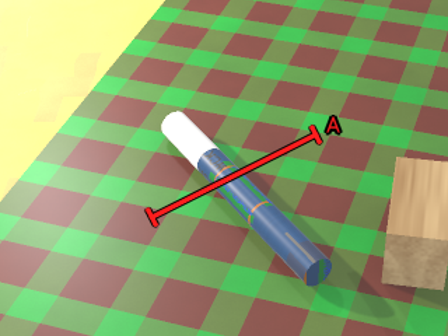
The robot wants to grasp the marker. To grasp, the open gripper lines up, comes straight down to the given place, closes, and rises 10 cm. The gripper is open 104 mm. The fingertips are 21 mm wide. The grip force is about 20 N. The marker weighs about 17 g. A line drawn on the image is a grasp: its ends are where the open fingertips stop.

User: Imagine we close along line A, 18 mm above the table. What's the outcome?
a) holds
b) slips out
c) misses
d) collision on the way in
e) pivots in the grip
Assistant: c
